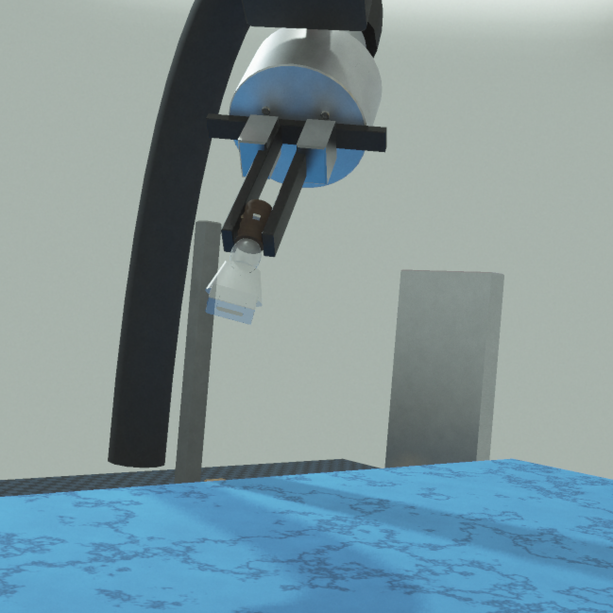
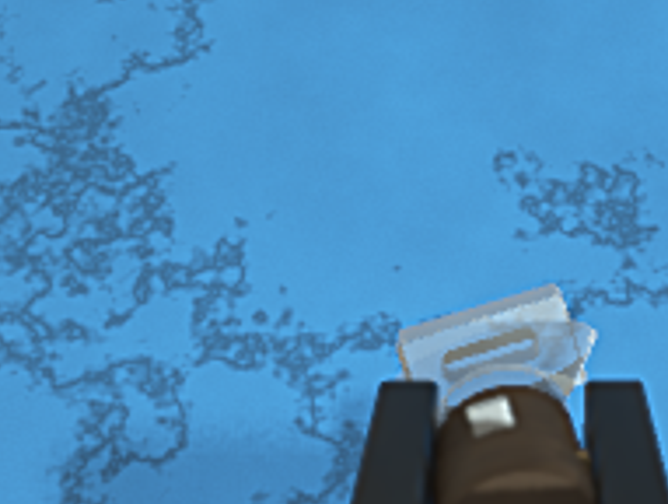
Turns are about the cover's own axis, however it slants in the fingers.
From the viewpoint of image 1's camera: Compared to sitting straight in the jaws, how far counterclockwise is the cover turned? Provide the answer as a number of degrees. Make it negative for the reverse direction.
-16
